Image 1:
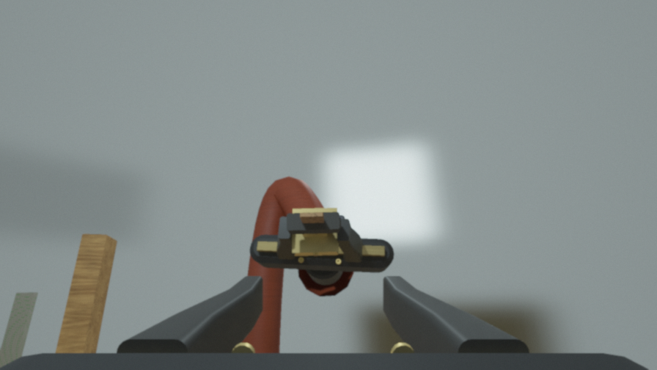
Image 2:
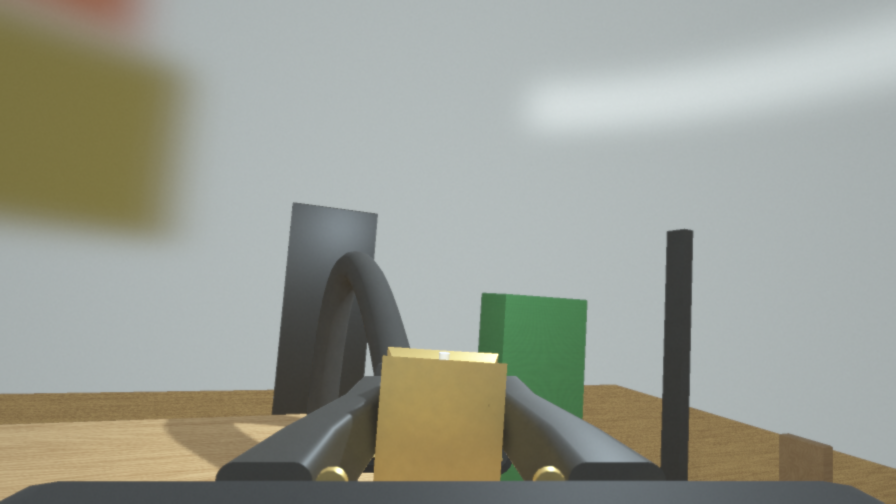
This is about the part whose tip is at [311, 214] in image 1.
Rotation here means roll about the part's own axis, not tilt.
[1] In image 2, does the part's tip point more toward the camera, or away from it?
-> Away
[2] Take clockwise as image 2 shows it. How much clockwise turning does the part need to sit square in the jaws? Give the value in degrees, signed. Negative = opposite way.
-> -4.1
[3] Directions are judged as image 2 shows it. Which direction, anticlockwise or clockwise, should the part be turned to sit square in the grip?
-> Anticlockwise
